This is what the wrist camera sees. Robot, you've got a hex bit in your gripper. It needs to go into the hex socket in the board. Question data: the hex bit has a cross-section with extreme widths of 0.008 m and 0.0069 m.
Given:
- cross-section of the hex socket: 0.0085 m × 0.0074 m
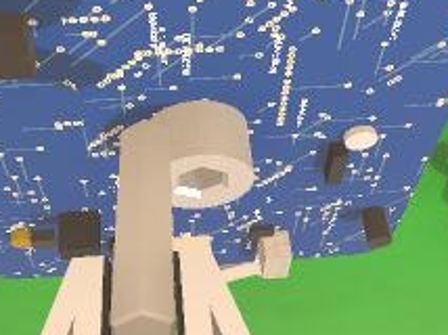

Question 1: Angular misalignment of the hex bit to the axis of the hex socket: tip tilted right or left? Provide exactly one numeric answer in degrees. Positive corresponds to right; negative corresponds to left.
1
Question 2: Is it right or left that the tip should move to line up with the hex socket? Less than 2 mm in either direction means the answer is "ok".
Right
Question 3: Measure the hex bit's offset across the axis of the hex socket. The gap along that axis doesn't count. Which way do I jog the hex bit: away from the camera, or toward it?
away
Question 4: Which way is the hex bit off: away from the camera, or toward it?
toward
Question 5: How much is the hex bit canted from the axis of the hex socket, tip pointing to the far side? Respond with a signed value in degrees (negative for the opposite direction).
22
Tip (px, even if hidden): x=146, y=139
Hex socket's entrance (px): x=200, y=183
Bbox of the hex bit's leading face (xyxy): [125, 121, 166, 157]
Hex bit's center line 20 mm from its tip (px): x=144, y=232
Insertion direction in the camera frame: [-0.08, -0.82, 0.57]
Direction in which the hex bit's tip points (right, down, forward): [-0.05, -0.55, 0.84]
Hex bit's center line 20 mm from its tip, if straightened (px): x=152, y=266
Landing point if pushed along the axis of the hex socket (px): x=145, y=126
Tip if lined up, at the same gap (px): x=202, y=195
